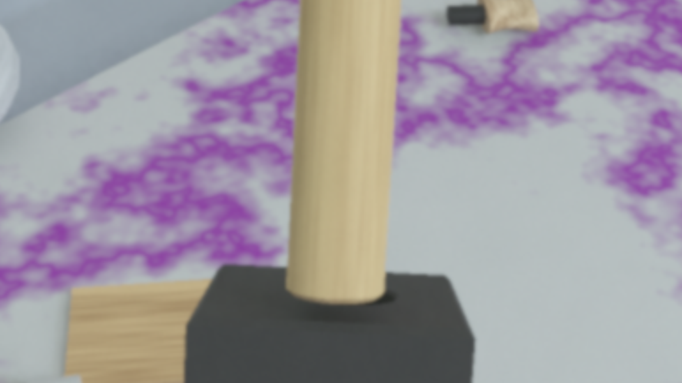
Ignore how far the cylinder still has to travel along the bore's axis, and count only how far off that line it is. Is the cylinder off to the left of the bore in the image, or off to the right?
It's off to the left.
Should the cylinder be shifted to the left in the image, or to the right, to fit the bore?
It should be shifted to the right.
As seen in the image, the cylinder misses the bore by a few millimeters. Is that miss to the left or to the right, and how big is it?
To the left, 1.6 mm
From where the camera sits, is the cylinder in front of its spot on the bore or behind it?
in front
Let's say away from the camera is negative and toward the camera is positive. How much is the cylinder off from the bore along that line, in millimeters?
+10.8 mm
